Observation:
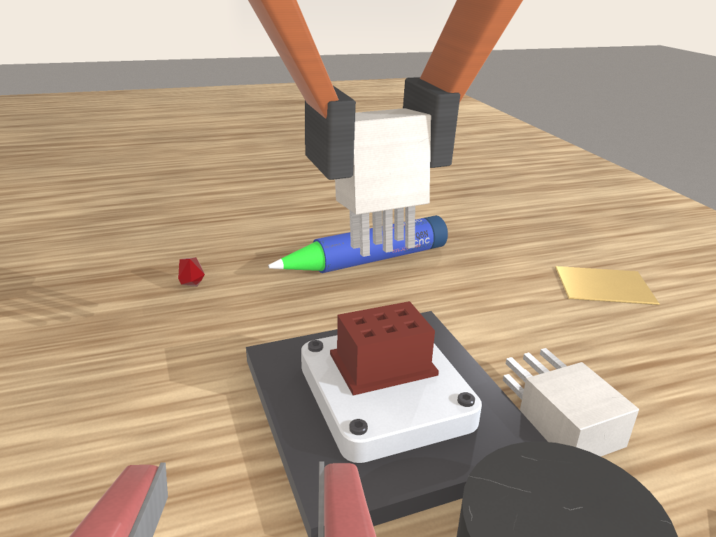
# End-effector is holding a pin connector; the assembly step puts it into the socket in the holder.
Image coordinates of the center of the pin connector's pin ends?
(382, 246)

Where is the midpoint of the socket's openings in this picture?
(385, 322)

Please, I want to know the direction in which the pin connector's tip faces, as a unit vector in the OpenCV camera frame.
[0.03, 0.92, 0.38]

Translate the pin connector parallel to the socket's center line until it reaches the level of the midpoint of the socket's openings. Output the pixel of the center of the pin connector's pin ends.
(379, 315)

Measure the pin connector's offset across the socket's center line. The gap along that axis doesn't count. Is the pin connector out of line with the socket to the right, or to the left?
left

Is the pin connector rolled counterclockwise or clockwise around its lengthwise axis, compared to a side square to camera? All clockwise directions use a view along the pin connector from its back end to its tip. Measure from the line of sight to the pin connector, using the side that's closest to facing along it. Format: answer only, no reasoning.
counterclockwise

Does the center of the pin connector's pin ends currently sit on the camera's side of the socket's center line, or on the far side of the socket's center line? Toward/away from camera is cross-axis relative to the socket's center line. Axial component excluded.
far side

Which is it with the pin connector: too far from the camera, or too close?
Too far from the camera, 4.2 mm.

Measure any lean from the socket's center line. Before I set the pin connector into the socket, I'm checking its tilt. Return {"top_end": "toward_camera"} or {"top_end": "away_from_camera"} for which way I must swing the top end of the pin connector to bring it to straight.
{"top_end": "toward_camera"}

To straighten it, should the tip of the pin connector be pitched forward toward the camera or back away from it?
The tip should be pitched back away from the camera.

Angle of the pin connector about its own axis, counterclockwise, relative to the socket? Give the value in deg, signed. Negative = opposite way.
2

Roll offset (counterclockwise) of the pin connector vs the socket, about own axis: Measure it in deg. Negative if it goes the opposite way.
2

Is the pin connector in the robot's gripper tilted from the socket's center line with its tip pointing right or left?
right

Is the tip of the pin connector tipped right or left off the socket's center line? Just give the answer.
right
